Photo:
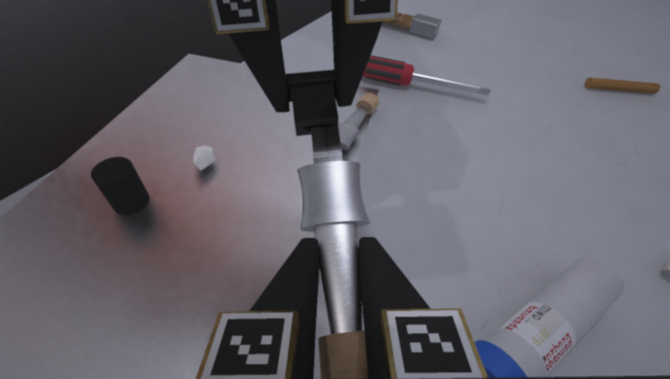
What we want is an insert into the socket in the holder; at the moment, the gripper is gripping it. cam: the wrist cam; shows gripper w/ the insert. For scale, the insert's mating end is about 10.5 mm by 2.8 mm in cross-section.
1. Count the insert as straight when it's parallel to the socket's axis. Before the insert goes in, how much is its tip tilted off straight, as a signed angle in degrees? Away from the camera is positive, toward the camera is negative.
+2°
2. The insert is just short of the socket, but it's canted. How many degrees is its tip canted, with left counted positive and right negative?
-2°
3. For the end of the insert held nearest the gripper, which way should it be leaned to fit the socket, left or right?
right
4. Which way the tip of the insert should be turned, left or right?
It should be turned to the left.
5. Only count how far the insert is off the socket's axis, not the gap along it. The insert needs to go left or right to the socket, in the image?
Left
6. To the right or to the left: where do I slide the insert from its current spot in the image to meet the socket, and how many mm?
To the left, 2.8 mm
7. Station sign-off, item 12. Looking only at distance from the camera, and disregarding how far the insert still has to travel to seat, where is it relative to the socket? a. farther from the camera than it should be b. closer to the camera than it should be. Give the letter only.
a
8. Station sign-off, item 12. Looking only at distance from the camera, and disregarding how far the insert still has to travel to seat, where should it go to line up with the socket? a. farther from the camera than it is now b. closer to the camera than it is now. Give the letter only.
b
